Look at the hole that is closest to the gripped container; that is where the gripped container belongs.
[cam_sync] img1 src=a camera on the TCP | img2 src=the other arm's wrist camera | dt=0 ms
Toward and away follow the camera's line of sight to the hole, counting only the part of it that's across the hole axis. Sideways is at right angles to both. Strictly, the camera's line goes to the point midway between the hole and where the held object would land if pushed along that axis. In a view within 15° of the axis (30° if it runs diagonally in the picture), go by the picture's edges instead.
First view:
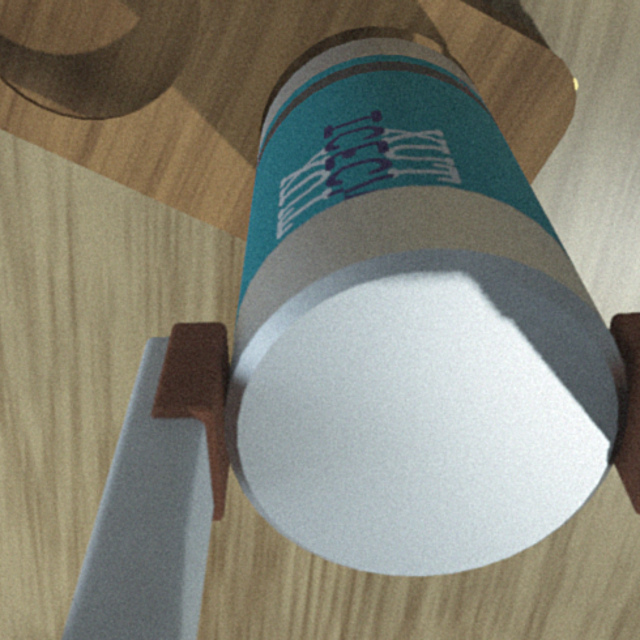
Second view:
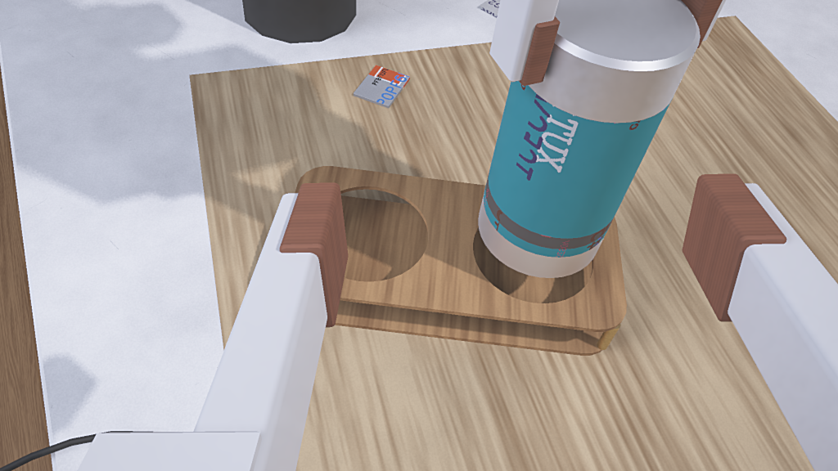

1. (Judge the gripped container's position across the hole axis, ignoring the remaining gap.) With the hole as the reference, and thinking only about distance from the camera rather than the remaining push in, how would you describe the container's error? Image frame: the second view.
Further from the camera than the target
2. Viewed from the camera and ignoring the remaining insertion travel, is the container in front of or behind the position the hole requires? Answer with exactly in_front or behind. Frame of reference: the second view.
behind
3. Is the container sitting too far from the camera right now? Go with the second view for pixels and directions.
Yes
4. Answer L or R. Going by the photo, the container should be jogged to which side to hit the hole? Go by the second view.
R
